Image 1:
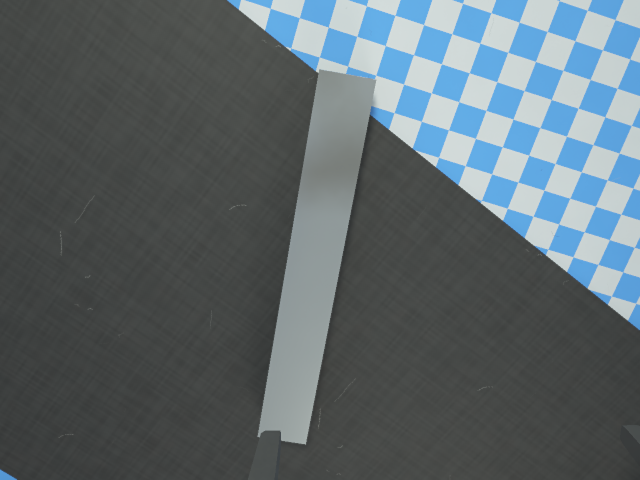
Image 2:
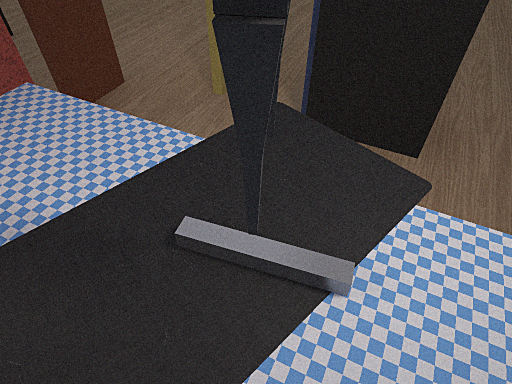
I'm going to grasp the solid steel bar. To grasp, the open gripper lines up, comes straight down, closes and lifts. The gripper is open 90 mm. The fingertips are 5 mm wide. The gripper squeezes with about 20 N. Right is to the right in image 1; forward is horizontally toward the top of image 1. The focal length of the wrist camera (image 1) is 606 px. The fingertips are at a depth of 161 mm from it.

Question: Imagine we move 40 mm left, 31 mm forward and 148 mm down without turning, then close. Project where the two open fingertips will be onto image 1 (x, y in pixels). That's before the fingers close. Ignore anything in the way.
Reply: (217, 200) and (402, 197)

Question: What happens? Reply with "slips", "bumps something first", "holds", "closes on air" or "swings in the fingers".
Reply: swings in the fingers

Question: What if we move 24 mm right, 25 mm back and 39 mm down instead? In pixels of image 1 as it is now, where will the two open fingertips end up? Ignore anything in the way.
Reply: (359, 432) and (625, 428)
